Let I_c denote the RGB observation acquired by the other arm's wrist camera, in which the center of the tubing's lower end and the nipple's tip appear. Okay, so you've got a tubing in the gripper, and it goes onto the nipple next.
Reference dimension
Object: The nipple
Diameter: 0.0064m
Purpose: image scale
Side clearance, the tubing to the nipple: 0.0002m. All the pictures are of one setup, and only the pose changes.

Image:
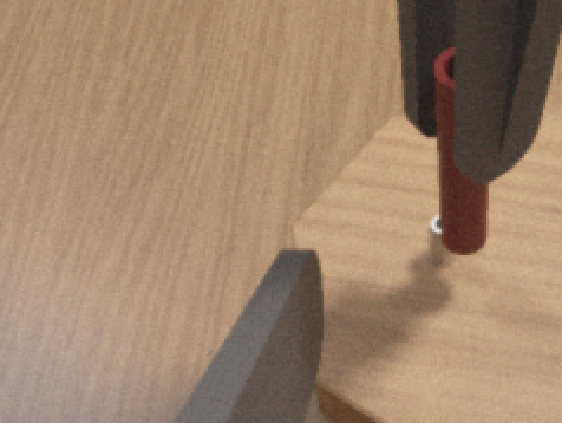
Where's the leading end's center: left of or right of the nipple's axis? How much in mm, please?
Right, 4.8 mm
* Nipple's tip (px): (442, 224)
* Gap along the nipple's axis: 3.1 mm

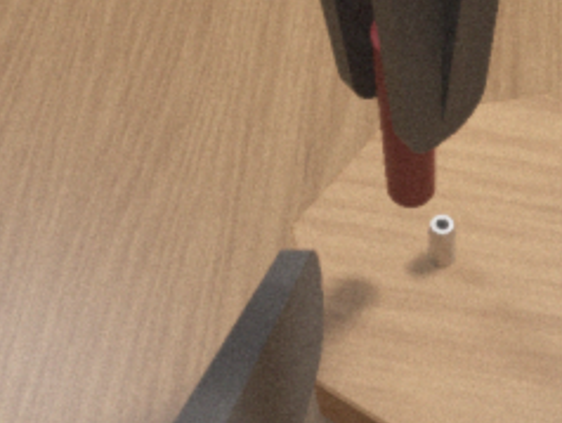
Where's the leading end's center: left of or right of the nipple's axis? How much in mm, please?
Left, 6.6 mm
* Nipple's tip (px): (442, 224)
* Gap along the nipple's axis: 16.5 mm

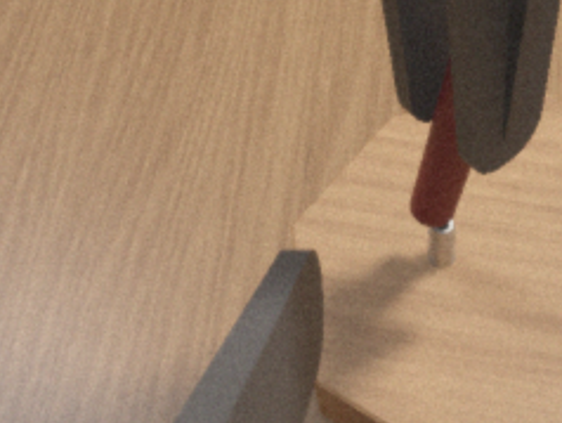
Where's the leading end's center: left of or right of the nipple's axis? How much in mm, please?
Left, 2.2 mm
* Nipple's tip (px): (442, 224)
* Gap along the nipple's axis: 5.4 mm

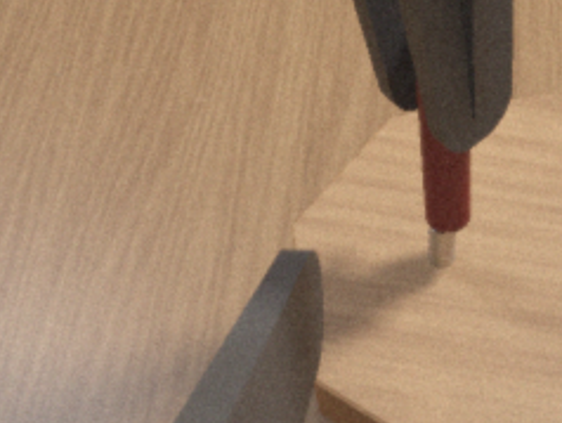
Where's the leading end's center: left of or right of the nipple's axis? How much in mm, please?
Right, 1.3 mm
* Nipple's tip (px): (442, 224)
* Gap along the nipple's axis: 3.2 mm

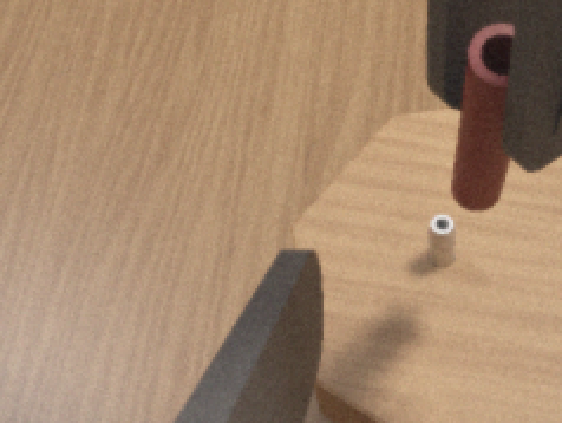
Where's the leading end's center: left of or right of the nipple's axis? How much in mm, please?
Right, 6.8 mm
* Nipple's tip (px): (442, 224)
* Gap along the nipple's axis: 23.7 mm

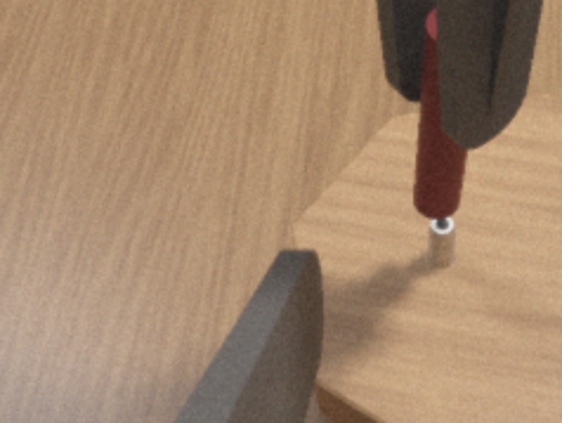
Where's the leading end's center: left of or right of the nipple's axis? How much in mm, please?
Left, 1.3 mm
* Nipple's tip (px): (442, 224)
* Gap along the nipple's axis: 10.1 mm
